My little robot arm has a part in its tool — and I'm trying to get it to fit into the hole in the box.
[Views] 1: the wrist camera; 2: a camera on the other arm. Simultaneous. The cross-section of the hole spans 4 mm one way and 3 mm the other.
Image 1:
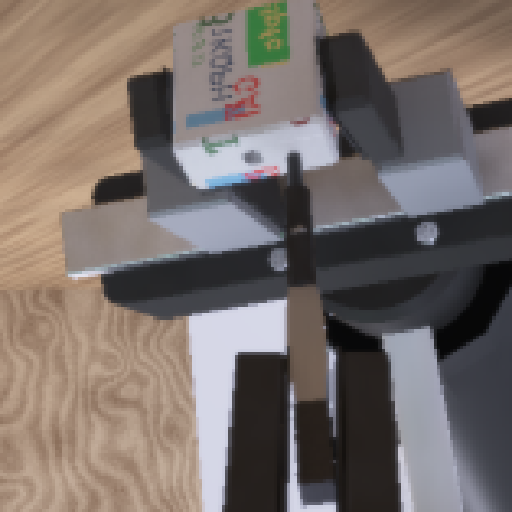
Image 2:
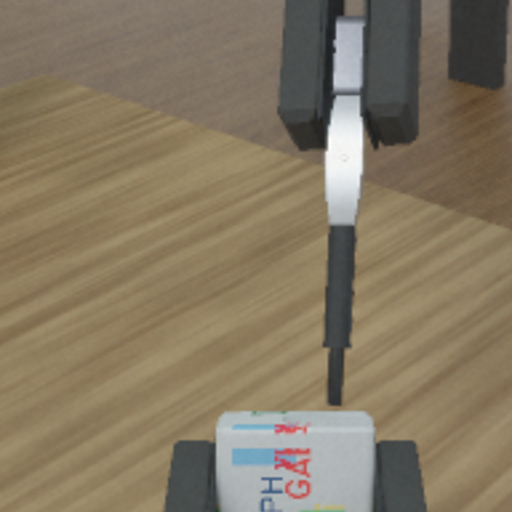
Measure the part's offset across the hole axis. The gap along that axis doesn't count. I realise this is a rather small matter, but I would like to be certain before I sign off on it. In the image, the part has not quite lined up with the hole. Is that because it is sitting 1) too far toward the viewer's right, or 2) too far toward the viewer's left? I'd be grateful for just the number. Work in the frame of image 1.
1
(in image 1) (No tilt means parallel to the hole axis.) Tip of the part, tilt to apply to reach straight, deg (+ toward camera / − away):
11°
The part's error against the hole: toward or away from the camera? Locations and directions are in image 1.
Toward
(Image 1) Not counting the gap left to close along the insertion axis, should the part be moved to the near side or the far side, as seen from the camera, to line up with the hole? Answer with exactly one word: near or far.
far
